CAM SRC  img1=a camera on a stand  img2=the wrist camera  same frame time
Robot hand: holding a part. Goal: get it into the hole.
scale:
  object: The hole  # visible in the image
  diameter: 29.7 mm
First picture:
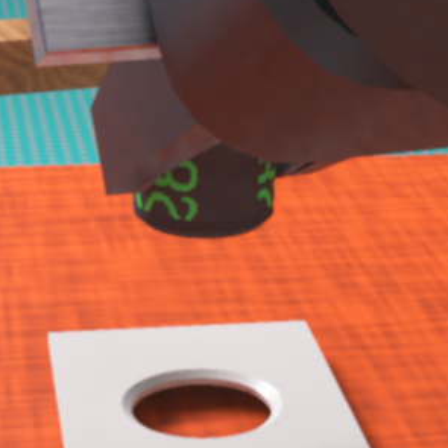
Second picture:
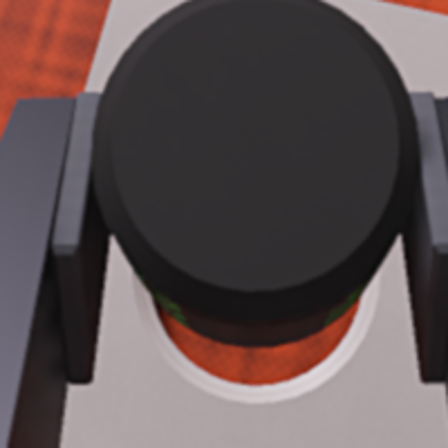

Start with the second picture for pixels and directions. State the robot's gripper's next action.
It's lined up and straight, so slide it straight in.
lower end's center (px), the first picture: (203, 218)
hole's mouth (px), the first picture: (202, 402)
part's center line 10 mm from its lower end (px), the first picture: (204, 170)
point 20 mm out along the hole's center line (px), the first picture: (203, 314)
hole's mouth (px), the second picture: (256, 263)
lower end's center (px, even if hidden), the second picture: (255, 203)
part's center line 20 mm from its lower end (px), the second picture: (255, 162)
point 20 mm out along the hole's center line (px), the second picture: (256, 239)
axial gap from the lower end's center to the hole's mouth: 41 mm
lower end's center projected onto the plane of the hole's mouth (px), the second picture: (256, 259)
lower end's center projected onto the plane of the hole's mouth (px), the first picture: (201, 401)
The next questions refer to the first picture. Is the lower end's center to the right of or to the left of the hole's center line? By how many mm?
0 mm
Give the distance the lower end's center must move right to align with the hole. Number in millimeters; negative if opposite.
0
